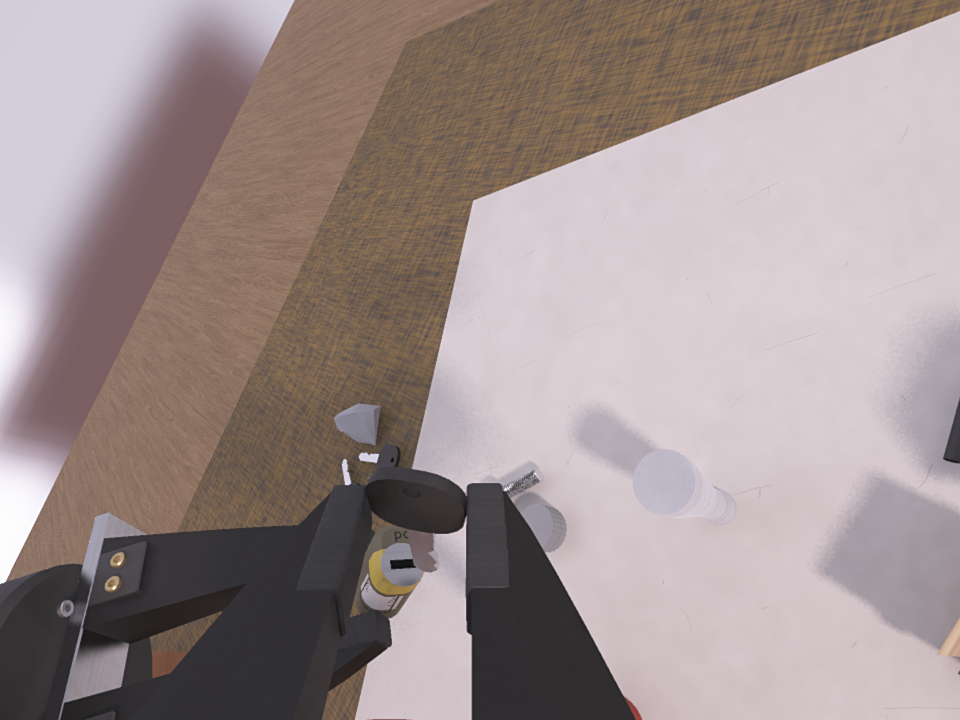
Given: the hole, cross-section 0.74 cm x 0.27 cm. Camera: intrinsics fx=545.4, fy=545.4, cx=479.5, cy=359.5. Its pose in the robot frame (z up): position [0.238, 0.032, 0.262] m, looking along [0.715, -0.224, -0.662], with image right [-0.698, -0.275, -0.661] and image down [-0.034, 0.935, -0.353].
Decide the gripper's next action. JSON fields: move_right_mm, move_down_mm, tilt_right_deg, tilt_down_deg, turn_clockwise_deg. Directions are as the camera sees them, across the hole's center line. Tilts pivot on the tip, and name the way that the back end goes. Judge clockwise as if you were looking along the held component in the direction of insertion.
{"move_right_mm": -5.9, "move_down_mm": -2.5, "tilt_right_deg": 21, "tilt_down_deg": -4, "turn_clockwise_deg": -24}

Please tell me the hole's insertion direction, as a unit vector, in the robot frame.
[0.68, 0.60, -0.42]

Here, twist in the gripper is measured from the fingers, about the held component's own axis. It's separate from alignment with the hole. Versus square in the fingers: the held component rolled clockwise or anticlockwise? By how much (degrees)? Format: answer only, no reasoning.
clockwise, 12°

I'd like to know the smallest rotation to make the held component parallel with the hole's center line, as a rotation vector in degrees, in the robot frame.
[14, -16, -1]

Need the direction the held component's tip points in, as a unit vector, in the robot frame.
[0.50, 0.47, -0.72]

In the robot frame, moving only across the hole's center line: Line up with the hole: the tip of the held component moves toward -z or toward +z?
+z

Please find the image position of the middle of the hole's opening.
(403, 564)

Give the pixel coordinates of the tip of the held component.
(427, 568)

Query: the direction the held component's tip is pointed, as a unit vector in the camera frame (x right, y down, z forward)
[0.00, 0.68, 0.73]

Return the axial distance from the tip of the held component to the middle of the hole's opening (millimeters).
5 mm

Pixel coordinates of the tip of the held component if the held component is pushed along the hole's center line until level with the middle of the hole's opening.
(422, 576)

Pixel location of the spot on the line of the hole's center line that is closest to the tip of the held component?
(407, 555)
